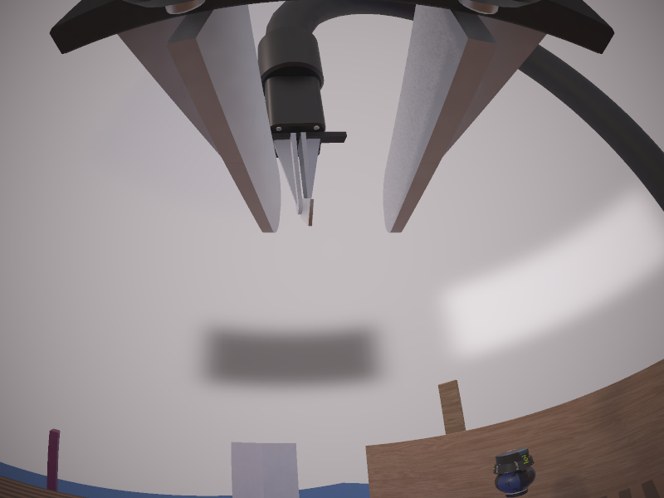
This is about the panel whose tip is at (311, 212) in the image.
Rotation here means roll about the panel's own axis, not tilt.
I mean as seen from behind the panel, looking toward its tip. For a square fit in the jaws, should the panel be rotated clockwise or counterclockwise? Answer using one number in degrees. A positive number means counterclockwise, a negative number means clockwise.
-7

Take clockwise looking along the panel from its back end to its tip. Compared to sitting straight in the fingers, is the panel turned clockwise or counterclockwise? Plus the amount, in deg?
Counterclockwise, 7°
